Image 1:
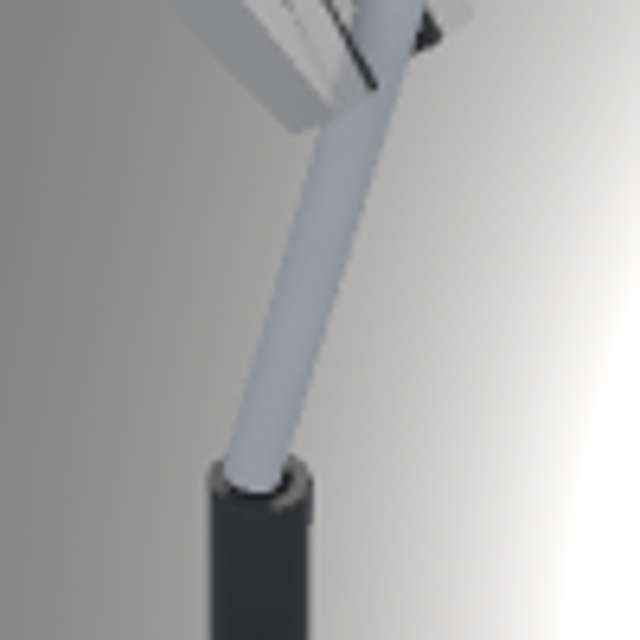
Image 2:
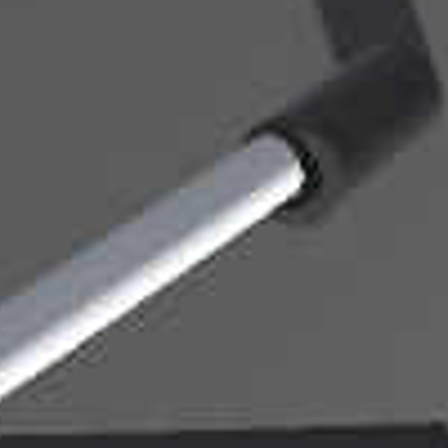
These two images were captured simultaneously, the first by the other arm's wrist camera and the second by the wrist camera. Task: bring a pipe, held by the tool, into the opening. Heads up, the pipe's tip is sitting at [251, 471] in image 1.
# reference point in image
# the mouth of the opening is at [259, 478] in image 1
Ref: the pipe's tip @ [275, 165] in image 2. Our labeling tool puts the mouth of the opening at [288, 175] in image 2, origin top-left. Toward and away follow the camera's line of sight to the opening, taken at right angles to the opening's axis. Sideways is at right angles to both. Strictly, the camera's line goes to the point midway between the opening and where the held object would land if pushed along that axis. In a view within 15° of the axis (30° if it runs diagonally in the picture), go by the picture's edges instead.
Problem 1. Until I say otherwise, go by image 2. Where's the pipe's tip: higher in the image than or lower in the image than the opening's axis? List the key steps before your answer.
Tip at [275, 165], opening at [288, 175]
Gap along the axis ≈ 2.0 mm
Pushed straight in, it lands at [284, 158]
Its miss has a component of 15.2 px toward the top of the picture
Scale that way ≈ 10.85 px/mm
Offset = 15.2 / 10.85 = 1.4 mm
Answer: higher
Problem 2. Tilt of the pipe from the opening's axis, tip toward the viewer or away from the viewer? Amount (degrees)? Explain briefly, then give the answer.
If it were straight, the pipe would be seen about 33° from end-on
It's seen about 46° from end-on
Its back end leans 46 - 33 = 13° away from the viewer, so its tip points toward the viewer
Answer: toward, 13°
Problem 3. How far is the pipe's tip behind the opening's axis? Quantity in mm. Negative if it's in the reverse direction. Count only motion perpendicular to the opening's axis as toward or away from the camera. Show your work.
Image 2: tip at [275, 165], opening at [288, 175]
Image 1: tip at [251, 471], opening at [259, 478]
Let g be the gap along the axis, d the offset away from image 2's camera, and s the offset downward in image 2
s ≈ -1.4 mm
In image 2 it looks 0.4 mm out along the axis: 0.55 g + 0.84 d + 0.01 s = 0.4
In image 1 it looks 0.7 mm out along the axis: 0.76 g + 0.01 d + 0.65 s = 0.7
Solving: g = 2.1 mm, d = -0.9 mm
Answer: -0.9
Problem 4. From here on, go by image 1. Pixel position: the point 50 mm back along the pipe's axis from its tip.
[371, 70]
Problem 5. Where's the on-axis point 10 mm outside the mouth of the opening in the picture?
[259, 402]
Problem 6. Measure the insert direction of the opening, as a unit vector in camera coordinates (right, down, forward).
[-0.03, 0.68, 0.74]
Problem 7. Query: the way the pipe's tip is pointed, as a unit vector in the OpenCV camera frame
[-0.25, 0.64, 0.73]
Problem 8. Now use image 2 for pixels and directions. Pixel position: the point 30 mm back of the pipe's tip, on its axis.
[52, 316]
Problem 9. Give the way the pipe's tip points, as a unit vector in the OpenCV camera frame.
[0.75, -0.44, 0.49]
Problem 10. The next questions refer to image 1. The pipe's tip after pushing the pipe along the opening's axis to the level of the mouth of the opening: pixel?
[252, 487]
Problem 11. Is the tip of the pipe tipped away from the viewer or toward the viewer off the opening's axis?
away
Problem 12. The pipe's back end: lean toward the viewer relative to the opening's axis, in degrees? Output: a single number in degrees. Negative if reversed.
2
